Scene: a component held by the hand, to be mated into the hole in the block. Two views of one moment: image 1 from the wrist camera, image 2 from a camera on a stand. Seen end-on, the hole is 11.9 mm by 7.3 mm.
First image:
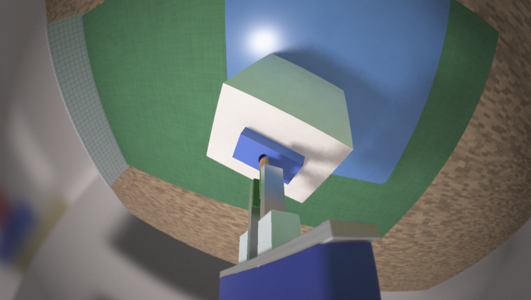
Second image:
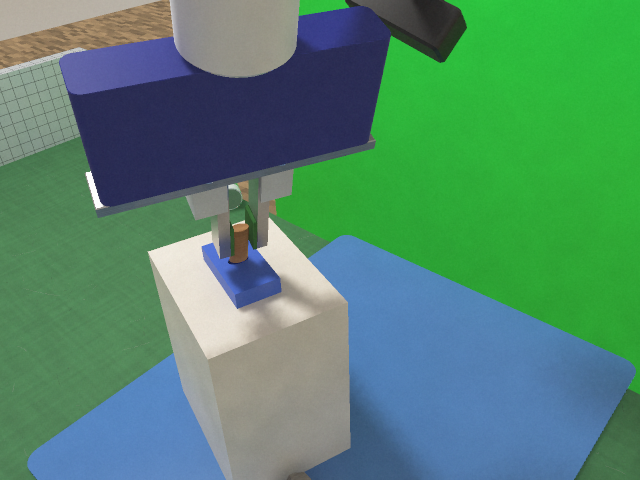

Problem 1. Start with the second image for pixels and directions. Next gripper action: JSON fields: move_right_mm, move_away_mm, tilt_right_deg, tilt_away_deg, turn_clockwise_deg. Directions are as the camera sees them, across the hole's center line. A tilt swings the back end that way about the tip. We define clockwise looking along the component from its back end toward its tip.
{"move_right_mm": -0.3, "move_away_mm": 0.7, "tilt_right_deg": -6, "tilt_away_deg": 18, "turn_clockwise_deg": -5}
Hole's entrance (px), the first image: [263, 159]
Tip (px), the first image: [264, 160]
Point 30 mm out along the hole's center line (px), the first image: [249, 188]
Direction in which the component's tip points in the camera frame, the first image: [-0.01, -0.71, 0.71]
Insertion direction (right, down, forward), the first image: [0.29, -0.60, 0.75]
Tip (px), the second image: [238, 258]
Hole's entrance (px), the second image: [238, 259]
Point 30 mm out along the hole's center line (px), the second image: [231, 214]
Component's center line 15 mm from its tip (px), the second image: [239, 241]
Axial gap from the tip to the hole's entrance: 1 mm
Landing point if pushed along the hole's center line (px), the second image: [238, 260]
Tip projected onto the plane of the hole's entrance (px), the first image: [264, 160]
